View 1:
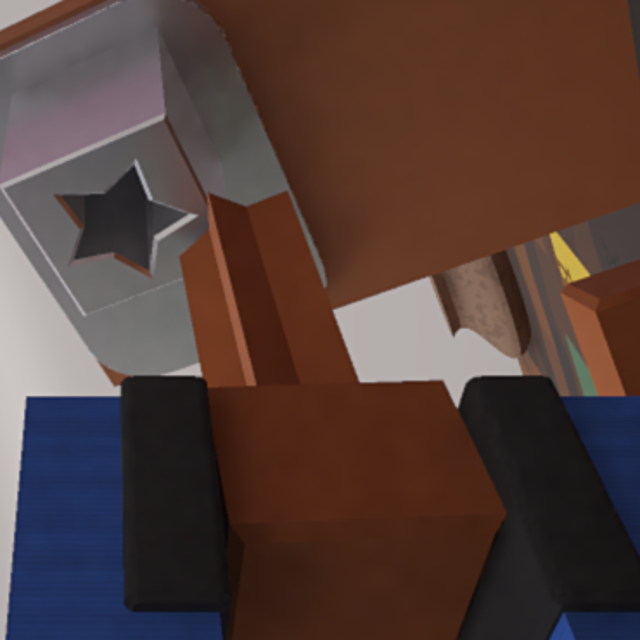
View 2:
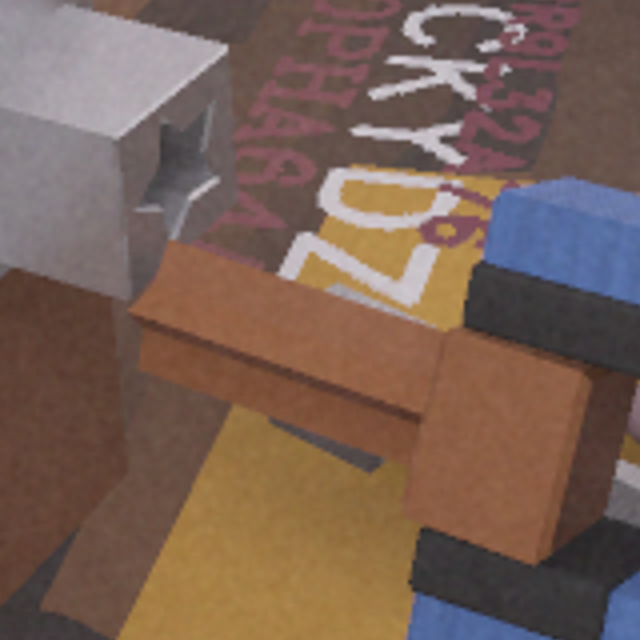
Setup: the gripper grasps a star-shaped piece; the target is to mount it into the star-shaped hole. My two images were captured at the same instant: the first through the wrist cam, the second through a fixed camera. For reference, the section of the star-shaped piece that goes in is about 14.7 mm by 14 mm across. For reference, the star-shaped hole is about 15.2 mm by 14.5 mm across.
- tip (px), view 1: [242, 237]
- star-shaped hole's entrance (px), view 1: [121, 224]
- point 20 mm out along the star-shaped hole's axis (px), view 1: [124, 337]
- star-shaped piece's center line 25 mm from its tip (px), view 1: [283, 380]
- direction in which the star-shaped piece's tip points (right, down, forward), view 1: [-0.05, -0.62, 0.78]
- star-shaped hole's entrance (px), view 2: [181, 171]
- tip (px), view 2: [165, 301]
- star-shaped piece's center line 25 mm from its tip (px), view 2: [366, 371]
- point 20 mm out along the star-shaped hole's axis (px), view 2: [340, 215]
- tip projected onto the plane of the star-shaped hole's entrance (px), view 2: [153, 297]
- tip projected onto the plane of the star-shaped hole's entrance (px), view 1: [241, 230]
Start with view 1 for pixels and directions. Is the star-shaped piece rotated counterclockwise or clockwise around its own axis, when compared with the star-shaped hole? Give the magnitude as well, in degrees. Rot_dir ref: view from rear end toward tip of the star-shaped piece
26° clockwise
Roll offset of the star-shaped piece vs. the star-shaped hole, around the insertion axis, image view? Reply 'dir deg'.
cw 26
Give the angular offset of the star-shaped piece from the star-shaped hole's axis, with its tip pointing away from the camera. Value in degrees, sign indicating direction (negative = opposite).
2
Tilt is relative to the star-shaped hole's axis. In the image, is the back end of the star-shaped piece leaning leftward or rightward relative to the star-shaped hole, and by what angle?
Rightward, 3°
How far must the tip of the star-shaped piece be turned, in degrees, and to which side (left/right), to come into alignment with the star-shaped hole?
3 degrees, right
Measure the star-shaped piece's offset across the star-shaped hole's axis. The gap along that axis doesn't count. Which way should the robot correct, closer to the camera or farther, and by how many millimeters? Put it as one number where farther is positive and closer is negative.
-2.7 mm
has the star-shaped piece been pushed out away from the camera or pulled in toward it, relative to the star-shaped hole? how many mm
pushed out away from the camera, 2.7 mm
